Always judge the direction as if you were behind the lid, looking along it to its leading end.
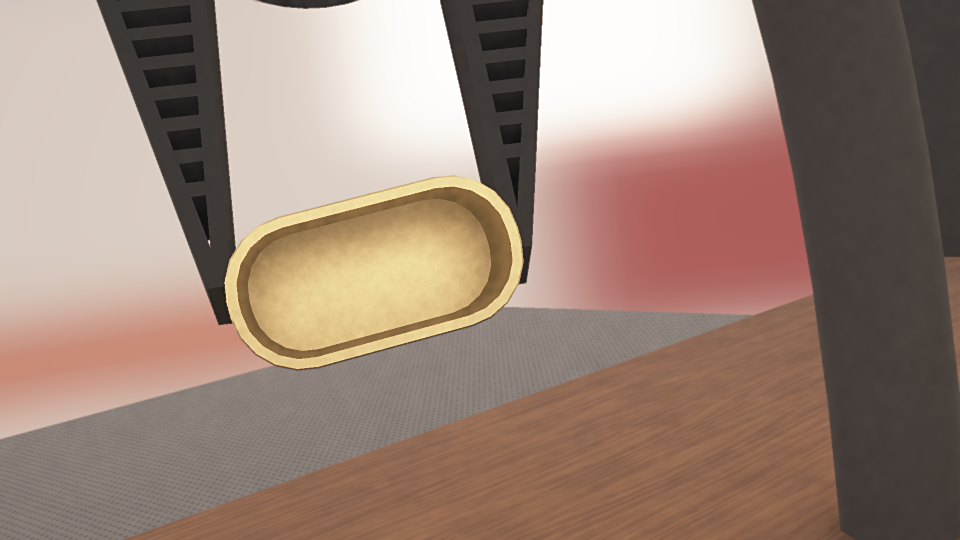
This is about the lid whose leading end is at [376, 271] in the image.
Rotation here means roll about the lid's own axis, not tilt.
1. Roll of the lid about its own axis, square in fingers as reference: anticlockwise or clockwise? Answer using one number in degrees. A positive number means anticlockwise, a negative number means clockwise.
-7

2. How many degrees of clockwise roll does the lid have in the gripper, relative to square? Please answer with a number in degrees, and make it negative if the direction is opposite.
7

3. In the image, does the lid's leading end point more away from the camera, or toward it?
toward
